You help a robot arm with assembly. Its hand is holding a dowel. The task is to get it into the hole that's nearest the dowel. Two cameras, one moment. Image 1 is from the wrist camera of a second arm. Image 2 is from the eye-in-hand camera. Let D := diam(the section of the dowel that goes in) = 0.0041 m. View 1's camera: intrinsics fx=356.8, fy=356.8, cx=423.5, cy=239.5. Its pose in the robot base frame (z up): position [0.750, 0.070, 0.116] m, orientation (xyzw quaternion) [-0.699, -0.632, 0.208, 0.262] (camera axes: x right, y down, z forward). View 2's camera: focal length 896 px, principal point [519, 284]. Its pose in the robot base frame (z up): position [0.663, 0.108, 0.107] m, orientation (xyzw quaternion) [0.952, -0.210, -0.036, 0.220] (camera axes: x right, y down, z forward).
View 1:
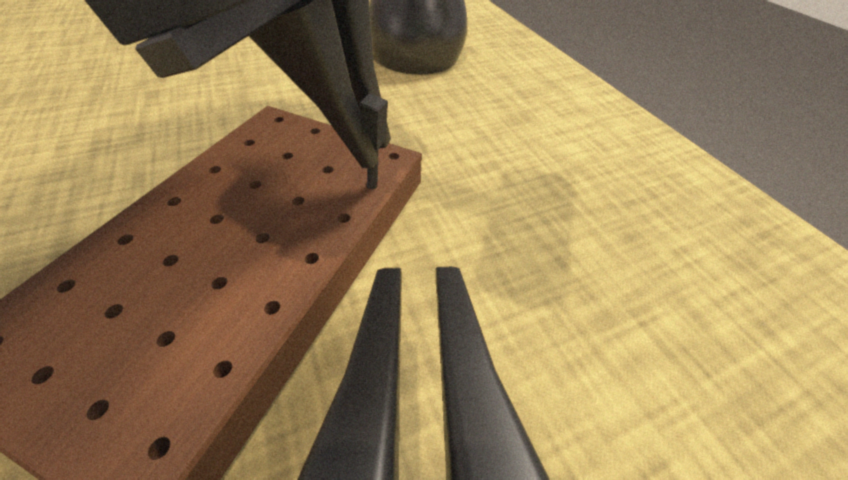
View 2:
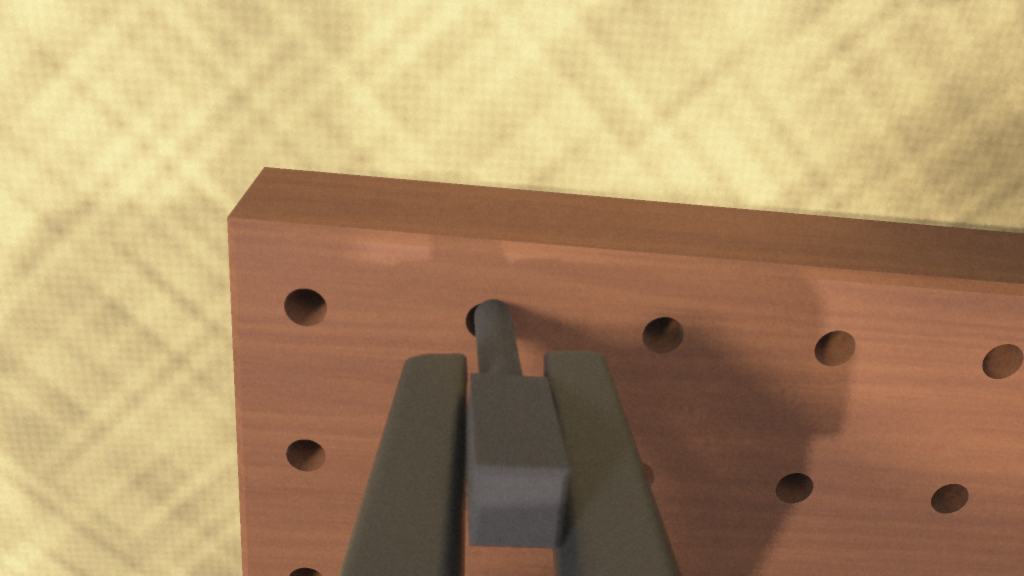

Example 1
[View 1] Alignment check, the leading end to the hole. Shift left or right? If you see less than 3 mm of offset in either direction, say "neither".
neither

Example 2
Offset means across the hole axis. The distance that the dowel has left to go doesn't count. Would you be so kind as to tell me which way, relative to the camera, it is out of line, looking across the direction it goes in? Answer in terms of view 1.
Toward the camera

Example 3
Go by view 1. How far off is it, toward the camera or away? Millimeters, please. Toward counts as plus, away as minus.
+1.0 mm

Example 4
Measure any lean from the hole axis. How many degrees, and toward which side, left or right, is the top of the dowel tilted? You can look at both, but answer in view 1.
4 degrees, right

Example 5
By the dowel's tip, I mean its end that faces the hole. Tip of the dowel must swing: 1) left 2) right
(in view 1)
2

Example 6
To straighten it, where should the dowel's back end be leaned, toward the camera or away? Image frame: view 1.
It should be leaned away from the camera.

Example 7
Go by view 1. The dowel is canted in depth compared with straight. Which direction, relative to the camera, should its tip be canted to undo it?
Toward the camera
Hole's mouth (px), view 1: [371, 184]
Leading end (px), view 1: [372, 185]
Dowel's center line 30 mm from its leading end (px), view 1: [373, 122]
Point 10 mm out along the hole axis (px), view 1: [369, 164]
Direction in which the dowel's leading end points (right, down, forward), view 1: [-0.13, 0.56, 0.82]
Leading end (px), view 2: [492, 316]
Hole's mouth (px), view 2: [486, 321]
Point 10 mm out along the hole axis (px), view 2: [485, 367]
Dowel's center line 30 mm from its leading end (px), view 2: [511, 453]
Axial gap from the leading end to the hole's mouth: 0.4 mm
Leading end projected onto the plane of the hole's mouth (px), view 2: [492, 314]
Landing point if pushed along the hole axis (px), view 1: [372, 186]
